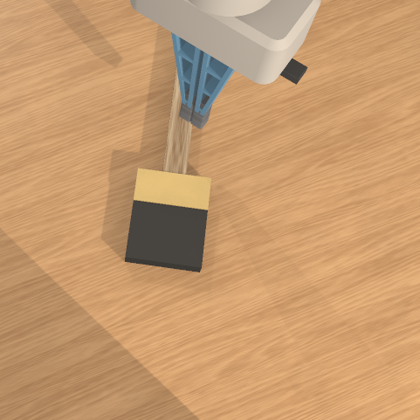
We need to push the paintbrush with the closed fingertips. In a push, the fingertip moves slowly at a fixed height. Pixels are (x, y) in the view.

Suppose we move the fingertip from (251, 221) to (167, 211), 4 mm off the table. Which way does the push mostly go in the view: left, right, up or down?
left

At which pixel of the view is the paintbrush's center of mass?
(174, 173)

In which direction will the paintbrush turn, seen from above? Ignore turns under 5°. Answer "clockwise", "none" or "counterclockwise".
clockwise
